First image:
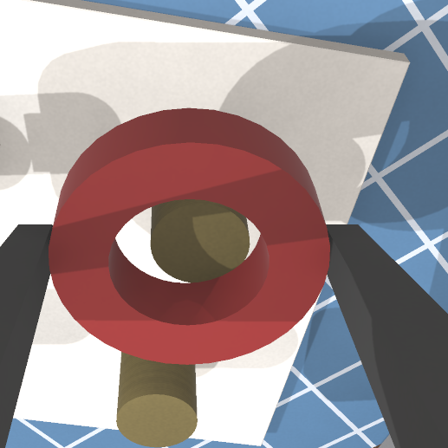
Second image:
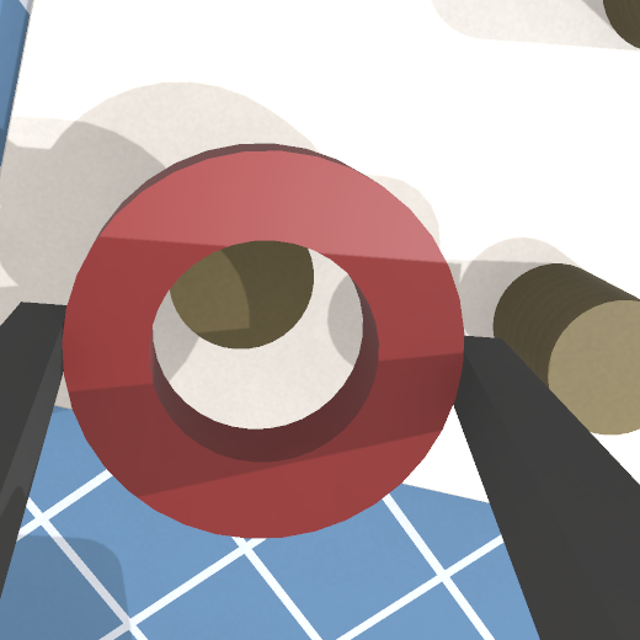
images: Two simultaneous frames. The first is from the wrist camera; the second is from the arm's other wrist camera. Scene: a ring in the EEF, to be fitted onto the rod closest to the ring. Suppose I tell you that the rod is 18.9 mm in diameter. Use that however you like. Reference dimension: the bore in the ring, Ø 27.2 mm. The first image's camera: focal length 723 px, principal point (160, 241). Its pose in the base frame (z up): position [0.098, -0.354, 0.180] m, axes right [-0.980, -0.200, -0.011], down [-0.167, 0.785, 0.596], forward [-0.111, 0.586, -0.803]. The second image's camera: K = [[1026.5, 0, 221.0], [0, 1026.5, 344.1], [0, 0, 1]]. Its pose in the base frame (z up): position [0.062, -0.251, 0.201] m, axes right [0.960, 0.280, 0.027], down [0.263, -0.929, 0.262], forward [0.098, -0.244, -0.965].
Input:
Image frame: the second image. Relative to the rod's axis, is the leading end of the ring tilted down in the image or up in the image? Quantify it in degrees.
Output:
0°
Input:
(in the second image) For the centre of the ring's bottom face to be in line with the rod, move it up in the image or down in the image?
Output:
Up
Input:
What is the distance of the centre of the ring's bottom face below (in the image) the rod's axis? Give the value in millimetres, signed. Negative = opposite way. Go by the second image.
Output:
6.2
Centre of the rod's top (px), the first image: (200, 245)
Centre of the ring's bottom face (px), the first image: (187, 225)
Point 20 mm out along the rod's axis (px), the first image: (203, 316)
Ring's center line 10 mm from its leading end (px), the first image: (188, 259)
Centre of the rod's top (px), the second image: (241, 279)
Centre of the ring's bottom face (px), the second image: (258, 329)
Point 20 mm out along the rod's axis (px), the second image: (249, 315)
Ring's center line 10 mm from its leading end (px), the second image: (263, 350)
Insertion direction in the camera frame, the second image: [-0.03, -0.26, 0.96]
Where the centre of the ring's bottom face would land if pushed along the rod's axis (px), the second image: (257, 325)
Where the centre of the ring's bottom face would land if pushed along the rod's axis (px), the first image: (187, 218)
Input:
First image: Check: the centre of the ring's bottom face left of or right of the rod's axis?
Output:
Left
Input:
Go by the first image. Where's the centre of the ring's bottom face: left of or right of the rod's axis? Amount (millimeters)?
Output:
2.2 mm left
